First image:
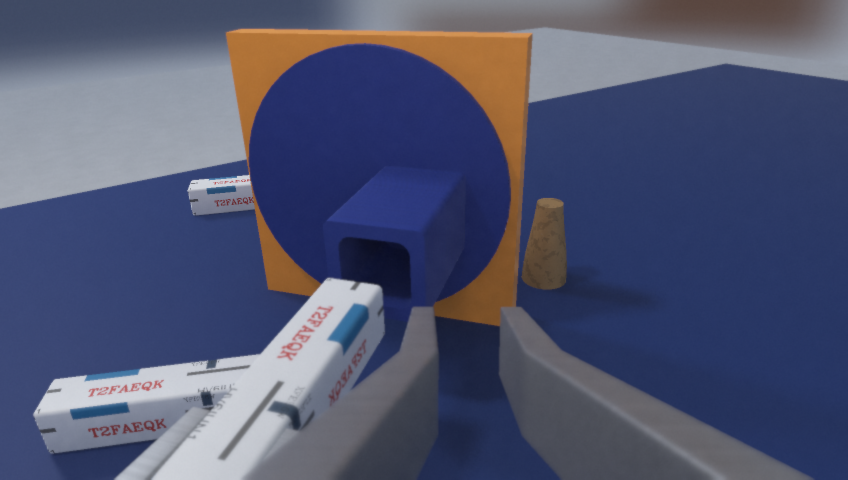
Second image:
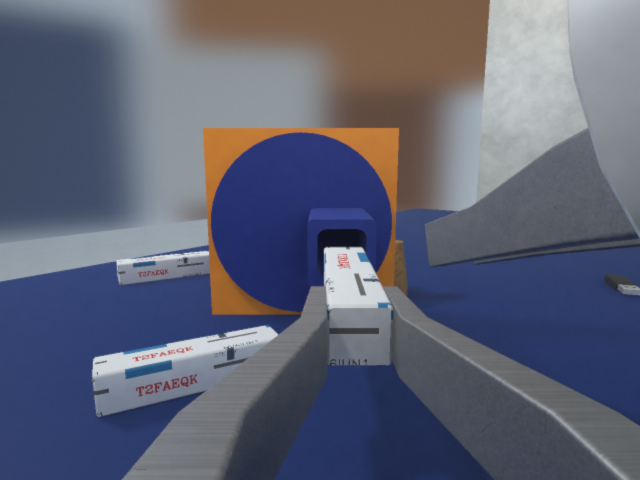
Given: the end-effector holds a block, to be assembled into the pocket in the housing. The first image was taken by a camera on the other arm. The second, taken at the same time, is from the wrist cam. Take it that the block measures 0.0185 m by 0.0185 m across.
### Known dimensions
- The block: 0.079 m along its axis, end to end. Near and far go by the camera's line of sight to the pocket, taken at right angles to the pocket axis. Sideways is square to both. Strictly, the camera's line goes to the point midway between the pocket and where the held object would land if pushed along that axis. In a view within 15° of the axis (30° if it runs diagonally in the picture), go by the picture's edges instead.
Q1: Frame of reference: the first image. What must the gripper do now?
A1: It's lined up and straight, so slide it straight in.
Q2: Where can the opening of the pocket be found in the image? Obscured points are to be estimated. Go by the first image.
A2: (374, 273)
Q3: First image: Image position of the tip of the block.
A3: (356, 306)
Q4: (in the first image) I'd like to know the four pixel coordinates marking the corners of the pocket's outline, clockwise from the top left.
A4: (337, 235), (409, 244), (411, 310), (343, 299)
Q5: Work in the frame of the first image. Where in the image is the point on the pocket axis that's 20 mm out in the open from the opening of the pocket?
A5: (350, 305)
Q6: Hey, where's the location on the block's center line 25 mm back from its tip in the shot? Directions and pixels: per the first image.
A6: (320, 355)
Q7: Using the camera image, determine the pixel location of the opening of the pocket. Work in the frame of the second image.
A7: (341, 253)
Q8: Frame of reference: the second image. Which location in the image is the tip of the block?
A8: (343, 266)
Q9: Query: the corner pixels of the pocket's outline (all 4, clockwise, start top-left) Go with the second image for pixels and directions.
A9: (317, 229), (366, 229), (365, 277), (317, 277)
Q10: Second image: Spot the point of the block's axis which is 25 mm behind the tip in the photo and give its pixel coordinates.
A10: (347, 281)
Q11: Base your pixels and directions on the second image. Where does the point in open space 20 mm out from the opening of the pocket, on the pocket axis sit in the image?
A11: (344, 262)
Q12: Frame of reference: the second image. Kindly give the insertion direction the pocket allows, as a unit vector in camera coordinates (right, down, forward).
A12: [0.00, -0.18, 0.98]
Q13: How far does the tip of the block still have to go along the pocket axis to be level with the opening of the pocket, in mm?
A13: 16.1 mm
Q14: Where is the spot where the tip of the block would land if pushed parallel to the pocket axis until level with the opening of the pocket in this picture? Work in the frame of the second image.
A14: (341, 258)
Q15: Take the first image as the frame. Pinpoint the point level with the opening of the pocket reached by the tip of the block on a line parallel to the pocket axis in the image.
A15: (375, 280)
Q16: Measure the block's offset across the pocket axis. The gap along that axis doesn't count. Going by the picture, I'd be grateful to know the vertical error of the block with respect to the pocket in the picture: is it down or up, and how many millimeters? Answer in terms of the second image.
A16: Down, 2.6 mm
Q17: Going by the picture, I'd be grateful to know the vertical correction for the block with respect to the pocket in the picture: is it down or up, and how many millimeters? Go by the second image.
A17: Up, 2.6 mm
